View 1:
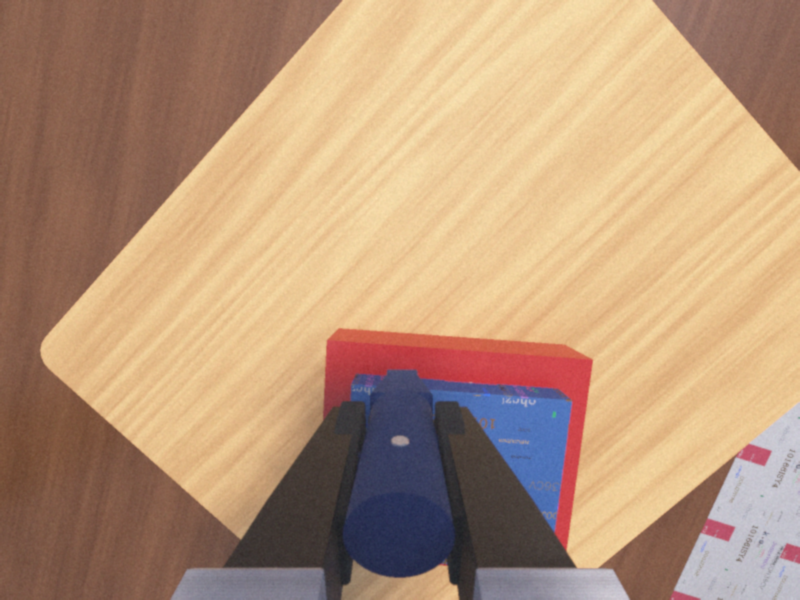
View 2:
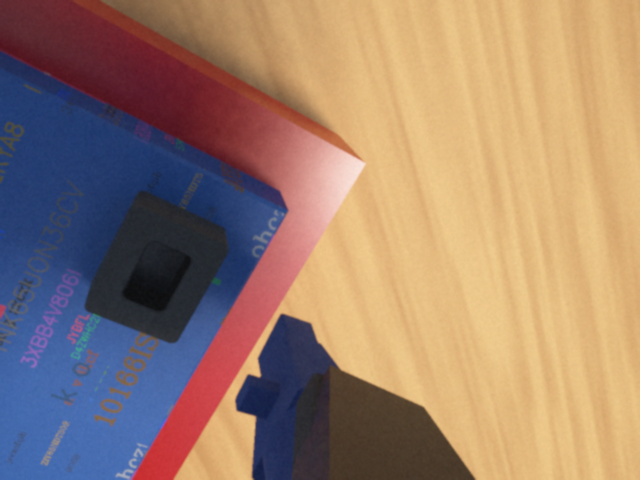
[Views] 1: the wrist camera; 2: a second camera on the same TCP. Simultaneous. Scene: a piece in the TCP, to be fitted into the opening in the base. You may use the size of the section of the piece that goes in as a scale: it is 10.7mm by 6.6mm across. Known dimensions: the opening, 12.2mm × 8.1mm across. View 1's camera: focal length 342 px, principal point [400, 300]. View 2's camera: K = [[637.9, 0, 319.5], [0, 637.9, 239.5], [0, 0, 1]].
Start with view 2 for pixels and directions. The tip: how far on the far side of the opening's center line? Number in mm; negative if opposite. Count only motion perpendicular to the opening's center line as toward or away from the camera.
14
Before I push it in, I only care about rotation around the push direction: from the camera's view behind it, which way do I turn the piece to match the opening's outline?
Clockwise
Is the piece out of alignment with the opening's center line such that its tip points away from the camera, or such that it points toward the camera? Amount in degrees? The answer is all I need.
Toward, 0.2°
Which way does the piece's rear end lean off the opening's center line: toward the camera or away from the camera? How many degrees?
Away, 0.2°
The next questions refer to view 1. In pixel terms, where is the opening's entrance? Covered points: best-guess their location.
[396, 442]
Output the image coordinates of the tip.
[402, 377]
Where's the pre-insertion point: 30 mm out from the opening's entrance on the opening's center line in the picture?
[393, 497]
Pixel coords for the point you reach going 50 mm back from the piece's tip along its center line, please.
[400, 458]
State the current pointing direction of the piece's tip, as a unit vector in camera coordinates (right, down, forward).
[0.01, -0.11, 0.99]
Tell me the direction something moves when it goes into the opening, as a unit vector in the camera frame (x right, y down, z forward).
[0.02, -0.11, 0.99]
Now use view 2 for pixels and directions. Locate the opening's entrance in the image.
[156, 278]
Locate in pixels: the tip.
[284, 340]
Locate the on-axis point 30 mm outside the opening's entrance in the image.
[148, 375]
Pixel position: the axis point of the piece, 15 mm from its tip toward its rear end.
[296, 387]
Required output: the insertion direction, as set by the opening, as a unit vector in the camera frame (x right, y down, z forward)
[-0.19, -0.38, 0.91]
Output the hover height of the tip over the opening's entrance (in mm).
3 mm
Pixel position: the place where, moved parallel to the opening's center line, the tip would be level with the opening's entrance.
[282, 332]
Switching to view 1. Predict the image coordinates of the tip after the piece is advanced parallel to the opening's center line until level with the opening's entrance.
[402, 375]
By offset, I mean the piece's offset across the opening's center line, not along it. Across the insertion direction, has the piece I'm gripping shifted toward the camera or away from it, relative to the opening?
It has shifted toward the camera.
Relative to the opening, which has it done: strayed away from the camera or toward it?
toward
